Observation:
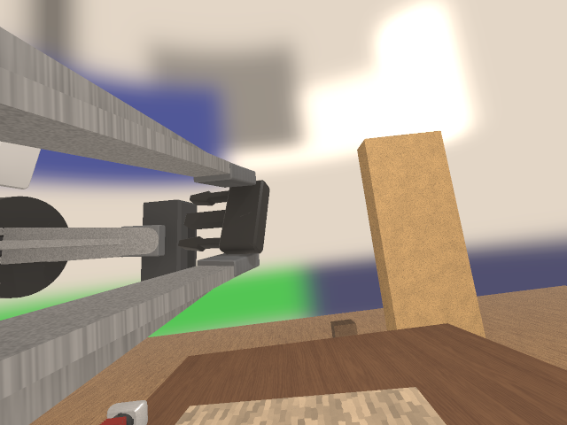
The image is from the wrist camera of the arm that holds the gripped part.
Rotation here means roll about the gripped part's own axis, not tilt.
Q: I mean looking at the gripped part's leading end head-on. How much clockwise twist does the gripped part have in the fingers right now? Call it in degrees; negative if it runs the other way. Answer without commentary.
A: -25
